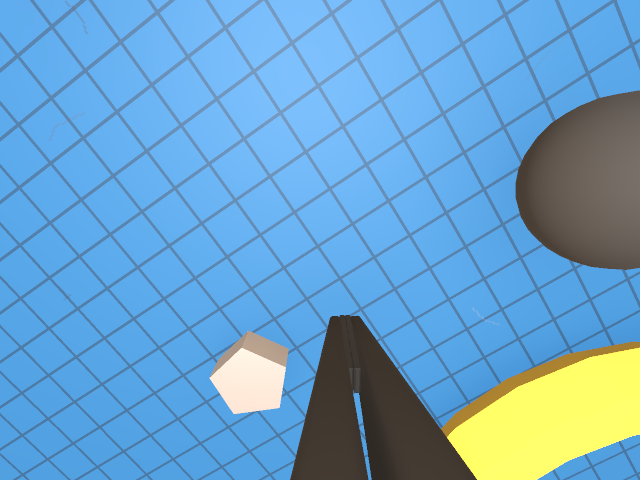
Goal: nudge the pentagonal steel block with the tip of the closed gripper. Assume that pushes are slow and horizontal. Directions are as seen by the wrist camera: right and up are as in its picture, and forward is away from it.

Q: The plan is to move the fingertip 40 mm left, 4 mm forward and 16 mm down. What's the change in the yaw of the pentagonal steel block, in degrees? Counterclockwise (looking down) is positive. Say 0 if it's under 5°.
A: 27

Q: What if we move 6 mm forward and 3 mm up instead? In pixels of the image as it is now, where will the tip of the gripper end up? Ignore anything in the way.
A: [343, 314]
